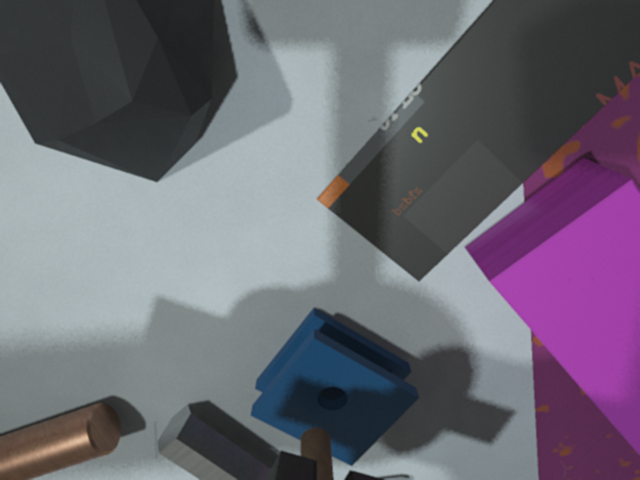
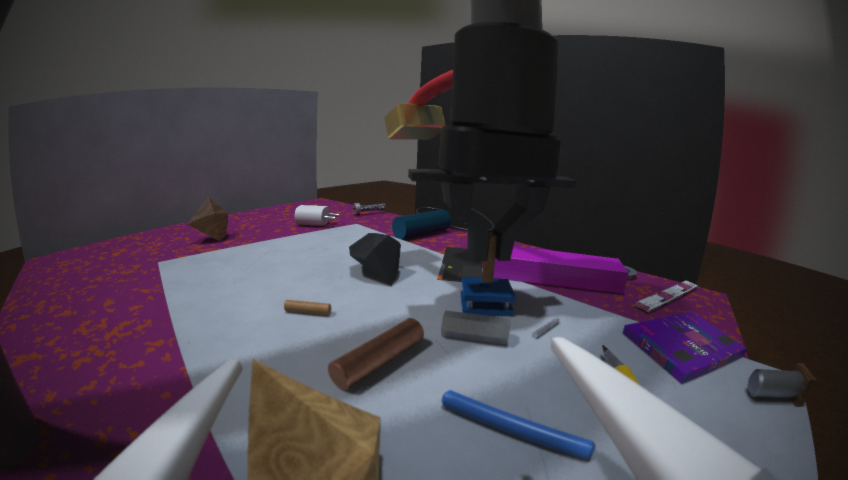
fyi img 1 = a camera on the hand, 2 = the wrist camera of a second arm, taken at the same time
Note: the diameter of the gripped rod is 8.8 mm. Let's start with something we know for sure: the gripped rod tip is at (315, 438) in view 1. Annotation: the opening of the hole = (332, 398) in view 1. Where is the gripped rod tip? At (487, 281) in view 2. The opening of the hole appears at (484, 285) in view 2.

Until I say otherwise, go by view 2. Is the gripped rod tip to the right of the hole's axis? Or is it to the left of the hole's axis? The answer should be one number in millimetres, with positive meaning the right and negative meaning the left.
1.7
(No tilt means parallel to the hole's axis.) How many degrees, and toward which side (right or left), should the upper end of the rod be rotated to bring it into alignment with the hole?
2° to the right
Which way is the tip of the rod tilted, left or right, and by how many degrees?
Right, 2 degrees
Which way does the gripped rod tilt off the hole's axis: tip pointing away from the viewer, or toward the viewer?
Toward
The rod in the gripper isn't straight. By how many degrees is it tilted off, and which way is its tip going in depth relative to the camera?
4°, tip toward the camera
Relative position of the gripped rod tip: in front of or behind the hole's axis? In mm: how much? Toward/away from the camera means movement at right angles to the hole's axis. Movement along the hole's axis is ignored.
In front, 9.3 mm
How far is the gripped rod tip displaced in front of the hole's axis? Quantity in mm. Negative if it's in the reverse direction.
9.3
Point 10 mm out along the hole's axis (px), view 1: (333, 424)
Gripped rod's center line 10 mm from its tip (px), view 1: (316, 465)
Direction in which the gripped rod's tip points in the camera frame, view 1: [-0.04, -0.34, 0.94]
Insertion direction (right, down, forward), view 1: [-0.01, -0.40, 0.92]
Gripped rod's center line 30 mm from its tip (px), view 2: (490, 242)
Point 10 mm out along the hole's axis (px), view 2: (486, 273)
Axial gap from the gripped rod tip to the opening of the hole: 7.6 mm
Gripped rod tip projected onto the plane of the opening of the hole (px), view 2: (486, 290)
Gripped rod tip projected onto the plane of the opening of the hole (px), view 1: (315, 418)
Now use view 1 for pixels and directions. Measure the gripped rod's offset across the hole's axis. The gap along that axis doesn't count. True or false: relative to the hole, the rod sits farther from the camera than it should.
True
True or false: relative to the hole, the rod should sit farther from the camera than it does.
False
